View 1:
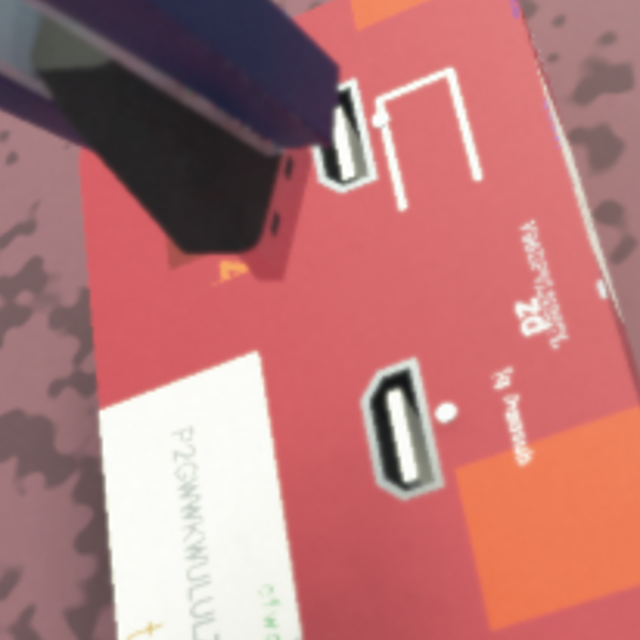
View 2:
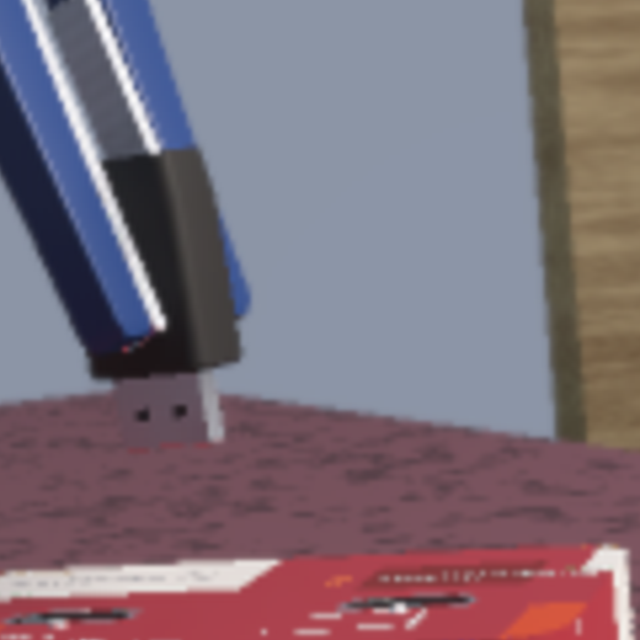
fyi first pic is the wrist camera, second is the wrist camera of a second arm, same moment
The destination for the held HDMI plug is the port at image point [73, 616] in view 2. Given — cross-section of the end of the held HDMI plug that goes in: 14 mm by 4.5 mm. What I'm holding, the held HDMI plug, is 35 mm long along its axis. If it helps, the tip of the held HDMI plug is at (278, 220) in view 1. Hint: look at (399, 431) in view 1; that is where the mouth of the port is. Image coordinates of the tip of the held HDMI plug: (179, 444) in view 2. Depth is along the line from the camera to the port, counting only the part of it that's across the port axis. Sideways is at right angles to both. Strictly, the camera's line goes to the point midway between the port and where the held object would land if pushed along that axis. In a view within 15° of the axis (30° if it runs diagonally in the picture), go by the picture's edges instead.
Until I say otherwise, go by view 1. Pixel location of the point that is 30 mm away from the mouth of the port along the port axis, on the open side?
(280, 269)
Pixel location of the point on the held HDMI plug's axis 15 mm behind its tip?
(211, 129)
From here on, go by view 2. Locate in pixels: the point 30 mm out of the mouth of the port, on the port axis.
(47, 374)
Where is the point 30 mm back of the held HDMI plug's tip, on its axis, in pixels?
(136, 199)
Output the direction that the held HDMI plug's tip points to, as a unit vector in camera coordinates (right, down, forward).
[0.15, 0.98, 0.13]
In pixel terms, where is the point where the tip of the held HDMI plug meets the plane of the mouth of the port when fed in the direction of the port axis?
(195, 607)
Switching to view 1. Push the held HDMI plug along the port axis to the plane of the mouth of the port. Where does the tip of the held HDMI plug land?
(354, 328)
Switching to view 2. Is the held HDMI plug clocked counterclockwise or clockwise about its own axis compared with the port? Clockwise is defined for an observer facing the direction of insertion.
Clockwise
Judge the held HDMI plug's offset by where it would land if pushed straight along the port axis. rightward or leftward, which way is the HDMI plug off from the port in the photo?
rightward
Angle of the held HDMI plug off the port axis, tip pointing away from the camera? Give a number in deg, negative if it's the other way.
-1
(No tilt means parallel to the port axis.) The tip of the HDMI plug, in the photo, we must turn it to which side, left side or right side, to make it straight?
left
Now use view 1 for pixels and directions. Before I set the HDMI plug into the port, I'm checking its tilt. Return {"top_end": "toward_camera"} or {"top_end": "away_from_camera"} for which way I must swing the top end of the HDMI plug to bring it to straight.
{"top_end": "away_from_camera"}
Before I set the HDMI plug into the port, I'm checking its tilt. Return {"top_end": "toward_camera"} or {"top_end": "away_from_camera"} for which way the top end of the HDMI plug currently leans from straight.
{"top_end": "toward_camera"}
